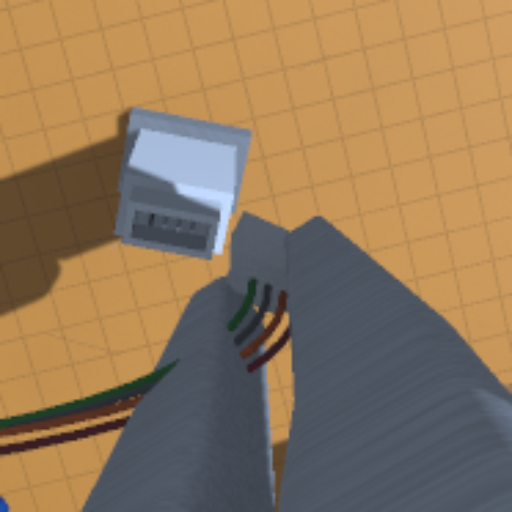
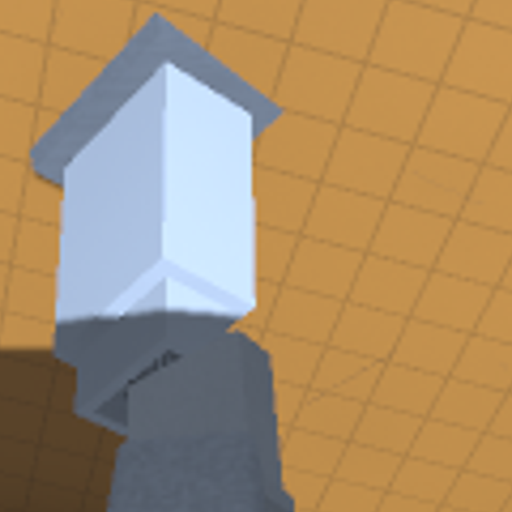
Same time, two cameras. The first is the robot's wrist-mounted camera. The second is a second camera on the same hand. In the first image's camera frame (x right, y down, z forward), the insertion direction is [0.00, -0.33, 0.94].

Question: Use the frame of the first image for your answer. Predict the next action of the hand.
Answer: Tilt the gripped component's back end 4° to the near side, pivoting on its leading end. Roll it 14° counterclockwise, as seen from its back end. Move the gripped component 0.0175 m left and 0.0045 m to the far side. Then slide it straight in.
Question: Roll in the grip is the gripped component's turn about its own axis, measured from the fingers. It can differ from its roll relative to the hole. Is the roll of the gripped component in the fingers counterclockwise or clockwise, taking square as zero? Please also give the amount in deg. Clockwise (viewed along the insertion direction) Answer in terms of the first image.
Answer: Counterclockwise, 29°
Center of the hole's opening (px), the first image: (170, 231)
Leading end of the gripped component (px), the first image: (272, 237)
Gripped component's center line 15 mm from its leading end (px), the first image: (275, 281)
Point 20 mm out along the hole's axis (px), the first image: (161, 279)
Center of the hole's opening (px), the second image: (150, 391)
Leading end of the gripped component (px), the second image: (197, 368)
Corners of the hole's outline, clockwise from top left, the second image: (93, 412), (168, 349), (209, 370), (134, 430)
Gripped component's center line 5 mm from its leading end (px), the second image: (200, 412)
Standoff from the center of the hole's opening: 0.0107 m
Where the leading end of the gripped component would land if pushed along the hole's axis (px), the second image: (198, 280)
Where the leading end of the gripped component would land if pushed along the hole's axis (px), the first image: (271, 214)
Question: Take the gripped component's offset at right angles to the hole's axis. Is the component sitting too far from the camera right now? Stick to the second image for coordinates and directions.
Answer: No
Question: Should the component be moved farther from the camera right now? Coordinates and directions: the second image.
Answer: Yes
